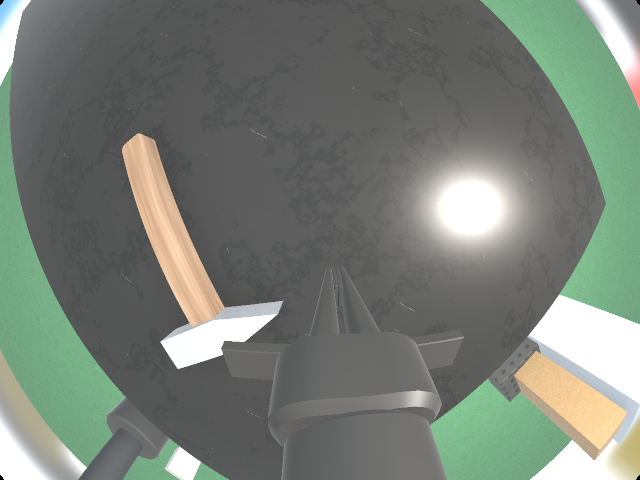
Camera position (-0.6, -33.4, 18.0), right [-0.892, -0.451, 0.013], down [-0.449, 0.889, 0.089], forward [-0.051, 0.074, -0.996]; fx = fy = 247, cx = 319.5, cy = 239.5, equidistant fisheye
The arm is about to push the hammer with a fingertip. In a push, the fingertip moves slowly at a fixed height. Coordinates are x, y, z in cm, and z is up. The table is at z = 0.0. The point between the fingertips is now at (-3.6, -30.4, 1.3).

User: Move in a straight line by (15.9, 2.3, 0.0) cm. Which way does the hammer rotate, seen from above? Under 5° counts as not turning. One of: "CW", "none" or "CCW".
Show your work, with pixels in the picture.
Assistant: The push goes from (334, 275) to (144, 207).
In the picture, it goes mostly left.
The center of mass is at (207, 325).
The push's line passes above the center of mass.
Pushing left, above the center of mass, turns it counterclockwise.
Answer: CCW

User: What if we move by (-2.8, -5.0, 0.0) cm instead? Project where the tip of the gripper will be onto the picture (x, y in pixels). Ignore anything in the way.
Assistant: (402, 229)

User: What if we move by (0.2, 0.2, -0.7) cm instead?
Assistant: (330, 274)
